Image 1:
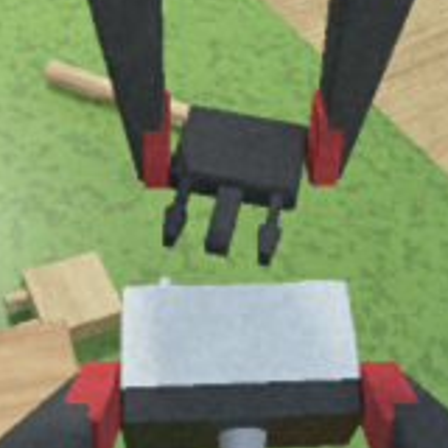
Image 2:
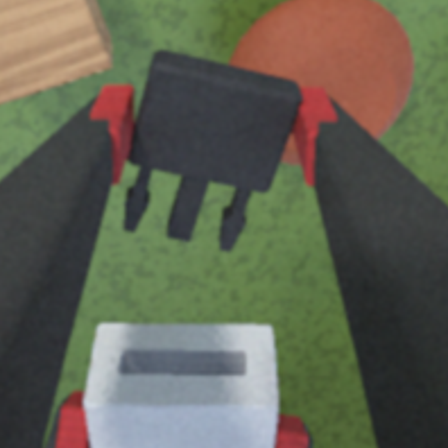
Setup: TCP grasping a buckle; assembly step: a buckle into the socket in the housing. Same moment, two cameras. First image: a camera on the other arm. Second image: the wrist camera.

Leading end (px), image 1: [215, 250]
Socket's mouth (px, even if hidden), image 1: [233, 305]
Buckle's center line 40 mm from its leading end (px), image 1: [248, 126]
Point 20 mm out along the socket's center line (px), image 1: [227, 214]
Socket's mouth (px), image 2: [183, 362]
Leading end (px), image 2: [177, 233]
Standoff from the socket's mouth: 21 mm
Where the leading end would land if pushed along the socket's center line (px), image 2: [179, 296]
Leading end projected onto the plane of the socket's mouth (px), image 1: [220, 340]
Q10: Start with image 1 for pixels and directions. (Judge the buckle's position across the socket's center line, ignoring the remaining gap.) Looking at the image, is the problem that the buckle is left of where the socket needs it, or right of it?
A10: It's left of it.
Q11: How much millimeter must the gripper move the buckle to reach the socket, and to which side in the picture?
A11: 3 mm to the right
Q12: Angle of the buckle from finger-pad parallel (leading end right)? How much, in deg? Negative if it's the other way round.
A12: -15
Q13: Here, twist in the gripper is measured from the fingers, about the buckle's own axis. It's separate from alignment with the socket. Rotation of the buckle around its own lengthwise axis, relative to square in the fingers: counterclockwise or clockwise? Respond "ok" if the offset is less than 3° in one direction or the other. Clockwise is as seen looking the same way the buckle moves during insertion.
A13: ok
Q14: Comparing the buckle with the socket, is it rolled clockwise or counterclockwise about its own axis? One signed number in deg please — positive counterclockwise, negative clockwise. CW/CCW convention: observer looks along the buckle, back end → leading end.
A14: 0
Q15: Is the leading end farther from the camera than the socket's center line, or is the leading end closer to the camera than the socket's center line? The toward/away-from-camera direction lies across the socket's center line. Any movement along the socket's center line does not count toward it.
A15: Farther
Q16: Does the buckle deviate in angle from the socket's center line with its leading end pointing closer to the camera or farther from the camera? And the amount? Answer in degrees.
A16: Closer, 8°
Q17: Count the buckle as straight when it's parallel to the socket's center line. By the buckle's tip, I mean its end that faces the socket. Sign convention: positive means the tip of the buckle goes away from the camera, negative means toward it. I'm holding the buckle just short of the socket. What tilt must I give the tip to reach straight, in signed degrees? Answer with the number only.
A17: 8
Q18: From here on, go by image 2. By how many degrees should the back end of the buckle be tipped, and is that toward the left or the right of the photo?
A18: 15°, toward the left.
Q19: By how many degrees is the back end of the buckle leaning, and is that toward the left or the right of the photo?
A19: 15°, toward the right.
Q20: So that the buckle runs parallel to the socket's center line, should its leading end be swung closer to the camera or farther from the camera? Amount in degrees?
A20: Farther, 6°
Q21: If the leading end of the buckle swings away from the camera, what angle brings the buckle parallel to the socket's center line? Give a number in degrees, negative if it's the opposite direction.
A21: +6
